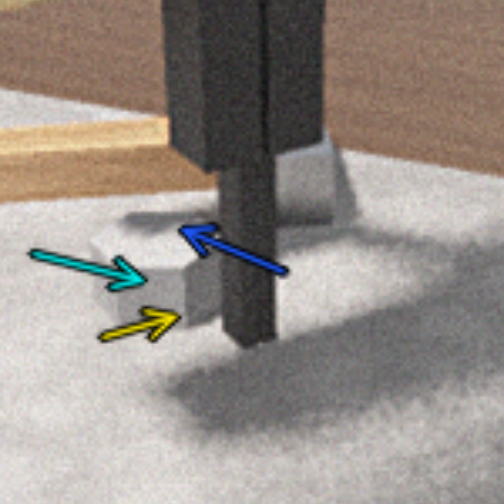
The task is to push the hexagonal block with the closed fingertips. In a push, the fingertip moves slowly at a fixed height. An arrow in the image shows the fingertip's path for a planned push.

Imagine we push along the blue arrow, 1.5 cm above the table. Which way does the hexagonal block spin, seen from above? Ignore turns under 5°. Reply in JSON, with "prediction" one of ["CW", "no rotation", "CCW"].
{"prediction": "CCW"}
